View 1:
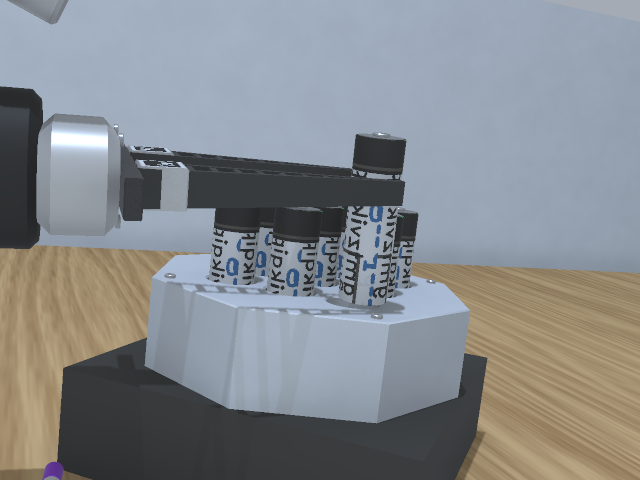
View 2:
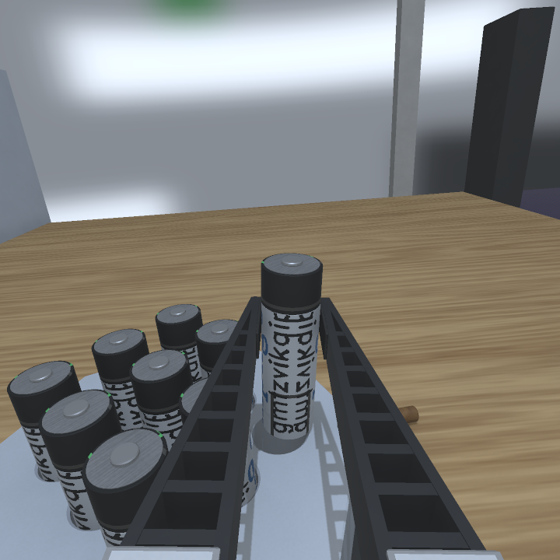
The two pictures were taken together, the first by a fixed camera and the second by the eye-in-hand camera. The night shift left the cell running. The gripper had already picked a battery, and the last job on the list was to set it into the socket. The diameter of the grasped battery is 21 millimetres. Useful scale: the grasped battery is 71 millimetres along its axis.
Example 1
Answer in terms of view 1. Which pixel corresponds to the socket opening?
(352, 302)
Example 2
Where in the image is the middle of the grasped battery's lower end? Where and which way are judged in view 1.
(362, 298)
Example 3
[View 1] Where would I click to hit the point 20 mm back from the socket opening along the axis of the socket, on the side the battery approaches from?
(357, 257)
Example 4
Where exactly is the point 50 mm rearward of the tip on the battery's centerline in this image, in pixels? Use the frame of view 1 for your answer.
(375, 184)
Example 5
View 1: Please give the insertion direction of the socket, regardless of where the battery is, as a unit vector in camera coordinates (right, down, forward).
[-0.11, 0.98, 0.14]
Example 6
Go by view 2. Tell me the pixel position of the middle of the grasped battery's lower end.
(287, 420)
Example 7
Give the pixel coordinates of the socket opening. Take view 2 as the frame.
(279, 430)
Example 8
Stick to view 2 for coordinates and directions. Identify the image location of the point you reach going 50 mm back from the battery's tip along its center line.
(290, 314)
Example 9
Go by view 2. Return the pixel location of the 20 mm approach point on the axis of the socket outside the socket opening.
(276, 390)
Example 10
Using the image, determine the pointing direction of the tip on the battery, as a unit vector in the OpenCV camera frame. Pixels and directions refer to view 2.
[-0.01, 0.91, 0.41]
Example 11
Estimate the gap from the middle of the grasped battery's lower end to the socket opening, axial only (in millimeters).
2.5 mm
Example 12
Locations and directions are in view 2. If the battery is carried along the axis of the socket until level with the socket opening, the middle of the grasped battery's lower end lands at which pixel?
(287, 424)
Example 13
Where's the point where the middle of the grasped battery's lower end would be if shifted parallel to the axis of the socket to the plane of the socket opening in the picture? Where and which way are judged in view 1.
(361, 304)
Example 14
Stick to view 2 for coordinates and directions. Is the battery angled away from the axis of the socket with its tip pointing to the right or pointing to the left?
left
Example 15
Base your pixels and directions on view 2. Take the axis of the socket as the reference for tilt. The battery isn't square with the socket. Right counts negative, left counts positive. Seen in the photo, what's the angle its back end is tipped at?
-4°
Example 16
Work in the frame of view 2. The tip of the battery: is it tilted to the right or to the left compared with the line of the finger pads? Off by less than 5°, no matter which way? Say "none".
none
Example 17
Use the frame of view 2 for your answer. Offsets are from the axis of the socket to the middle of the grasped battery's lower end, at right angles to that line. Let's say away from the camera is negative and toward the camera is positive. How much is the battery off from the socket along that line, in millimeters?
-2.9 mm
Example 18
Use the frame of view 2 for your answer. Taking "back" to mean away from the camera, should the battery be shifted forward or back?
forward
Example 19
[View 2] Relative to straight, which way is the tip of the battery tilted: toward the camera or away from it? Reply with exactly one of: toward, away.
away
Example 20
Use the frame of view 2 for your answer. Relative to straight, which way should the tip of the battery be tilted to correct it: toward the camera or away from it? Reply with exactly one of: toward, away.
toward
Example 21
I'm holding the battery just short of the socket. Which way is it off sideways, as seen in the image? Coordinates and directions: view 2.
Right.
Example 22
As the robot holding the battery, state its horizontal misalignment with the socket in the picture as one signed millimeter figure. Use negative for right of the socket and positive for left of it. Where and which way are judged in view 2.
-3.7 mm
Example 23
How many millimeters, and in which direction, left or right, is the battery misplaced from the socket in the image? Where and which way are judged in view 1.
4.2 mm, right
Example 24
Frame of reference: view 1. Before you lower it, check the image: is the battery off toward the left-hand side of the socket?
No
